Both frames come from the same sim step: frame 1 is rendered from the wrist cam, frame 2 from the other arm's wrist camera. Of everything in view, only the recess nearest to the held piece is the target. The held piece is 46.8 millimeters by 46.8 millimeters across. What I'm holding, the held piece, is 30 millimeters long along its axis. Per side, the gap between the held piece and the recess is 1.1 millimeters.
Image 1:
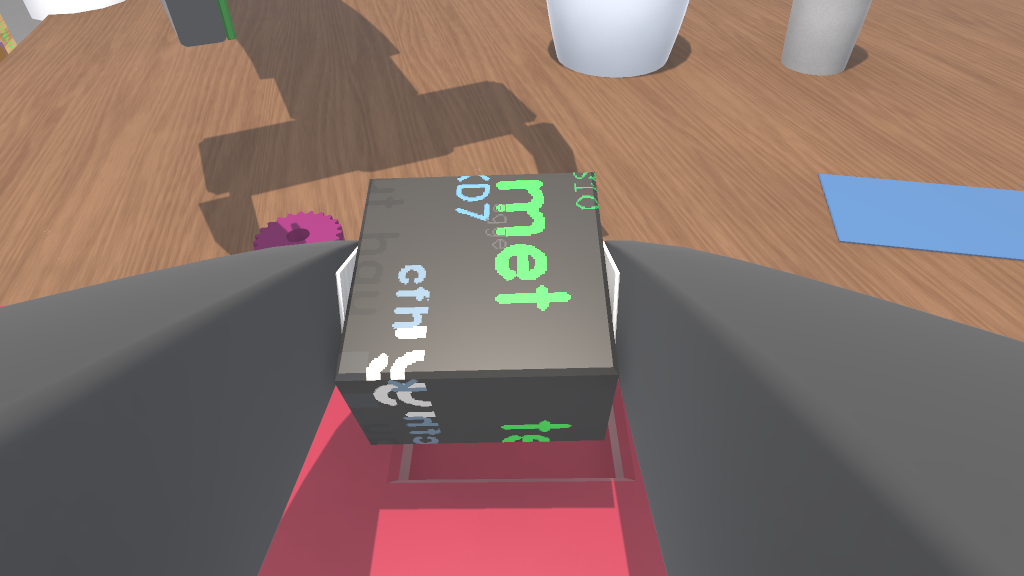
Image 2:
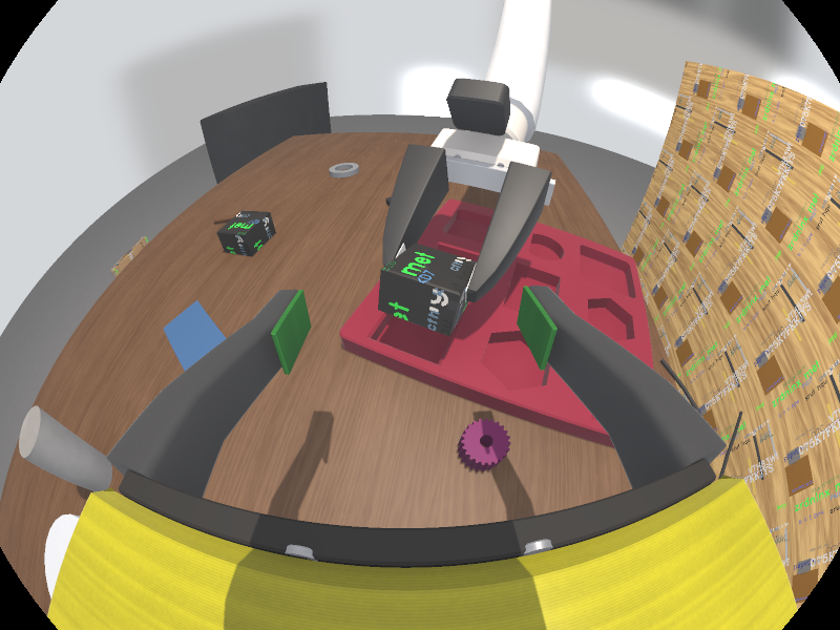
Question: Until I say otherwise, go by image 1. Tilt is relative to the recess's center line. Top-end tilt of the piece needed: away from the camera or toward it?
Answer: The top end needs tilting 14° away from the camera.

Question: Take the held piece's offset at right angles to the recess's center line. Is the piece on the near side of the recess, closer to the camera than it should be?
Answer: Yes

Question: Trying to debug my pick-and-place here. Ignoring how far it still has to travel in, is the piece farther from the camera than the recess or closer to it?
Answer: Closer

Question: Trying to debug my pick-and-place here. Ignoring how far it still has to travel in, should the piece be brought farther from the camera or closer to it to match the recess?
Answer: Farther

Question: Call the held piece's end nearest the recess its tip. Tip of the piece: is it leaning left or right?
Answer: Right.

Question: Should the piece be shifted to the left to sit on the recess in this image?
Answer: No

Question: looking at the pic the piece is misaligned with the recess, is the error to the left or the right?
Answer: to the left
